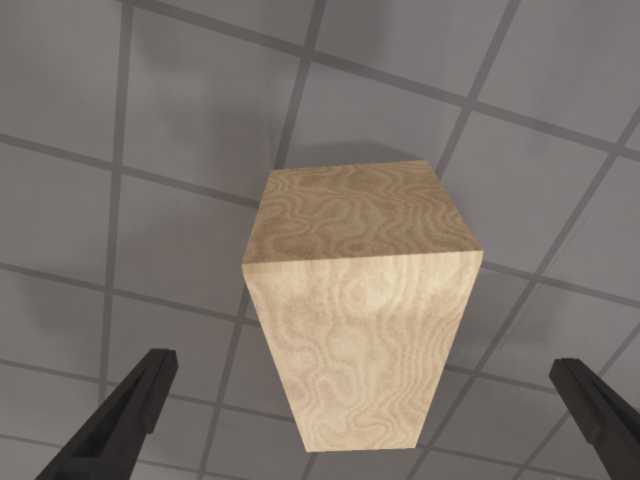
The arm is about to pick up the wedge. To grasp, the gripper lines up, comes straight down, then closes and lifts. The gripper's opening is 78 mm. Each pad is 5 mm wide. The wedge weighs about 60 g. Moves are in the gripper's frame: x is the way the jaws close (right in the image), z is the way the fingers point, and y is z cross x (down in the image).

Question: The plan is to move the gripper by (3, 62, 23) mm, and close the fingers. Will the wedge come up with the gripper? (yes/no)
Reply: no

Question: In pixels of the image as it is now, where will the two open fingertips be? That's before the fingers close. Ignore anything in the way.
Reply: (232, 450) and (473, 455)

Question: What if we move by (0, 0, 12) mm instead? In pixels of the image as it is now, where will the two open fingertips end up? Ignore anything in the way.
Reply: (192, 320) and (527, 328)

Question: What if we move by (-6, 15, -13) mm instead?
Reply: (140, 459) and (531, 468)
